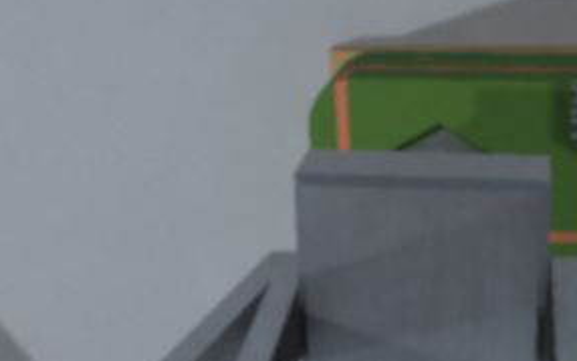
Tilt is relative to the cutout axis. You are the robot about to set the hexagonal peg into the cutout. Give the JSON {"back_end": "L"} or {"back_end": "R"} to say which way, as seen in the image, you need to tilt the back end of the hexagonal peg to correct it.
{"back_end": "L"}
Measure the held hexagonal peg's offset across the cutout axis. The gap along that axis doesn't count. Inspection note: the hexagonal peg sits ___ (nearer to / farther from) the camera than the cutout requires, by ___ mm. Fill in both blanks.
Nearer to, 5.4 mm
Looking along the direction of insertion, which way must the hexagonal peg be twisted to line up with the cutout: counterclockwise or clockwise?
counterclockwise
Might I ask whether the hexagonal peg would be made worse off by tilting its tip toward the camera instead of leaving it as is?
No
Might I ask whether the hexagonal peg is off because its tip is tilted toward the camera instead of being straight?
No
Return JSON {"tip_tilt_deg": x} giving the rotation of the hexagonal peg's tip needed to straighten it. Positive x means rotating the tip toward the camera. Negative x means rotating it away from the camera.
{"tip_tilt_deg": 2}
